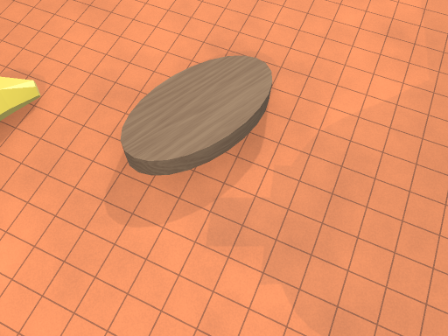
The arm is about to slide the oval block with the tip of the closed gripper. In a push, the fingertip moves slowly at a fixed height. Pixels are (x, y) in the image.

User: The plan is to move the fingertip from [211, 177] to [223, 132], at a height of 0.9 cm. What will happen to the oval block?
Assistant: It slides, and turns counterclockwise by about 15° (seen from above).
